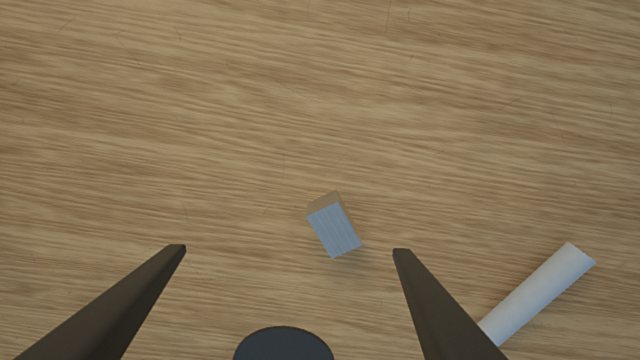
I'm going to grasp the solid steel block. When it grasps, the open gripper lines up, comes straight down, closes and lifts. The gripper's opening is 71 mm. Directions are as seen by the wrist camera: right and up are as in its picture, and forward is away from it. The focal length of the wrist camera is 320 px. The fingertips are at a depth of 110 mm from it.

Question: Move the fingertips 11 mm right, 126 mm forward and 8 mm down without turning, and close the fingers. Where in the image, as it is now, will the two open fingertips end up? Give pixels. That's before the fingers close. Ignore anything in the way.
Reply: [272, 222] and [368, 224]

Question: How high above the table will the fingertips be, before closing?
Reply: 9 mm

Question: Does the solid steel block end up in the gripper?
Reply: Yes

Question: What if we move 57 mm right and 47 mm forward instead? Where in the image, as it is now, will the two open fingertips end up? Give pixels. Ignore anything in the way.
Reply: [342, 228] and [486, 230]
